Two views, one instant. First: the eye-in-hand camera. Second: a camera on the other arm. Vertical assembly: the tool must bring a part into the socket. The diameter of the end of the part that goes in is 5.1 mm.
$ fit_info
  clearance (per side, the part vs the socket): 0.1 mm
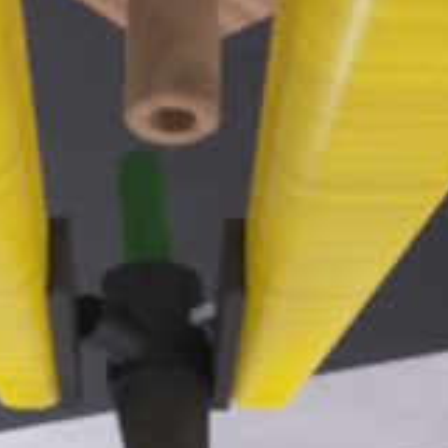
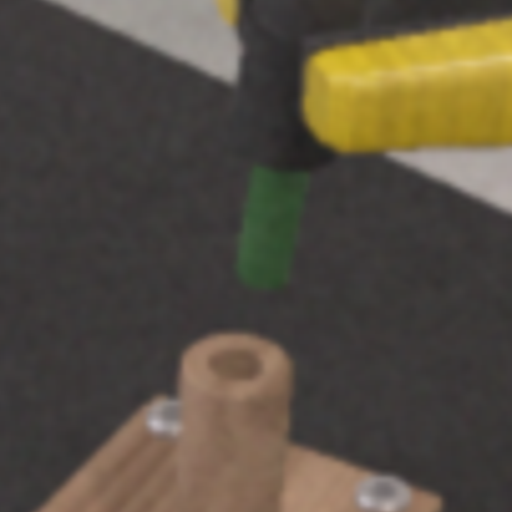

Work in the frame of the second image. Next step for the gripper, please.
Tilt the part's back end 5.2° to the left and 3.6° away from the viewer, pivoting on its tip. Move the part 1.8 mm to the left and 4.7 mm toward the viewer. Then push it straight in.
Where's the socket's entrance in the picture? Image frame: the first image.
[172, 121]
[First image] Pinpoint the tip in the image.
[139, 162]
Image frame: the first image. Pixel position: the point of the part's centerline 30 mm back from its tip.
[163, 417]
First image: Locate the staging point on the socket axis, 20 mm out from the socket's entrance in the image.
[171, 284]
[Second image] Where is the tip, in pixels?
[262, 273]
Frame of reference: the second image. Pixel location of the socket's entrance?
[237, 363]
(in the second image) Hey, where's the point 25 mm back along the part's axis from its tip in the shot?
[304, 41]
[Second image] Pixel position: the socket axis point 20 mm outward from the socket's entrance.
[248, 178]
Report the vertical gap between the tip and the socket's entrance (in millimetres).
7.3 mm
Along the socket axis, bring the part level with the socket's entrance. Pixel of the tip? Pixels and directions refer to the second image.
[258, 337]
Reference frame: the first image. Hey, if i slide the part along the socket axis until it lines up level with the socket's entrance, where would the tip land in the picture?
[140, 104]
